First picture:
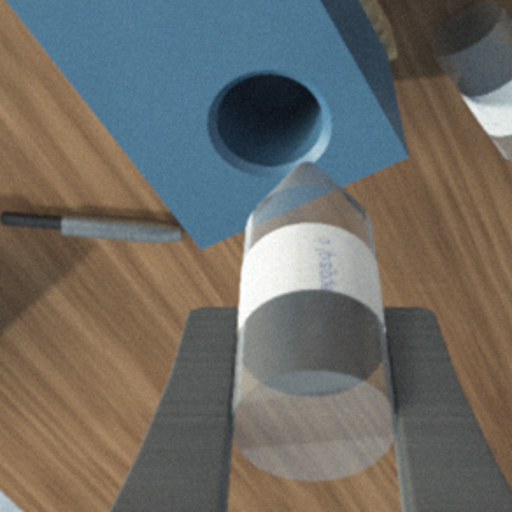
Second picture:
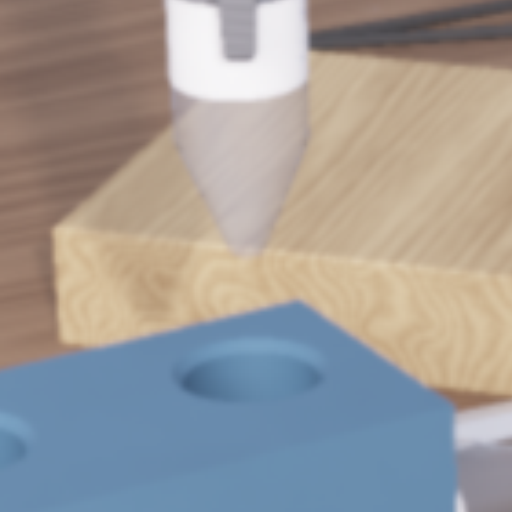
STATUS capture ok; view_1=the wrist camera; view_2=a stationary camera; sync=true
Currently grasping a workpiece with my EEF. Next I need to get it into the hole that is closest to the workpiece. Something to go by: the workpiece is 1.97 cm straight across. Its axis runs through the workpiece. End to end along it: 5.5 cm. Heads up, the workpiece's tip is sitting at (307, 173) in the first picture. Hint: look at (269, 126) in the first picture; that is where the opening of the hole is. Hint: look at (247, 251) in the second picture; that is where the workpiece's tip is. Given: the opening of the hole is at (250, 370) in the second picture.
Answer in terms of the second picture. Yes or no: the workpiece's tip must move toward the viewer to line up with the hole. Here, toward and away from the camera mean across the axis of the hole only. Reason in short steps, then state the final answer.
The second picture: tip at (247, 251), hole at (250, 370)
The first picture: tip at (307, 173), hole at (269, 126)
Let g be the gap along the axis, d the offset away from the second picture's camera, and s the offset to the right in the second picture
s ≈ 0.3 mm
In the second picture it looks 17.5 mm out along the axis: 0.92 g + 0.4 d = 17.5
In the first picture it looks 7.0 mm across the axis (right is positive): 1.0 d + 0.1 s = 7.0
Solving: g = 16.0 mm, d = 7.0 mm
So: Yes
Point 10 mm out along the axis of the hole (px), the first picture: (268, 154)
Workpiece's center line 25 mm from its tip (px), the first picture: (309, 267)
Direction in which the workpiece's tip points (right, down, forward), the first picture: [0.00, -0.56, 0.83]
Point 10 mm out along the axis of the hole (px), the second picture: (248, 307)
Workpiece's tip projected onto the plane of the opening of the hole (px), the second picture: (251, 351)
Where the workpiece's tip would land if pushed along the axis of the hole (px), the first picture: (306, 126)
